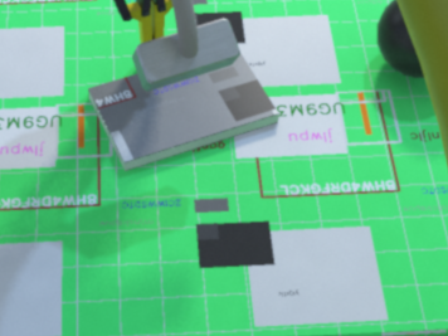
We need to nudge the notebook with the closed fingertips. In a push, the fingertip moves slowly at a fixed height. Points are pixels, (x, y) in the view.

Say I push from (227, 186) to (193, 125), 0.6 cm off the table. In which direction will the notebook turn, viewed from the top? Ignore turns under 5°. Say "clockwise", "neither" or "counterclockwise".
neither
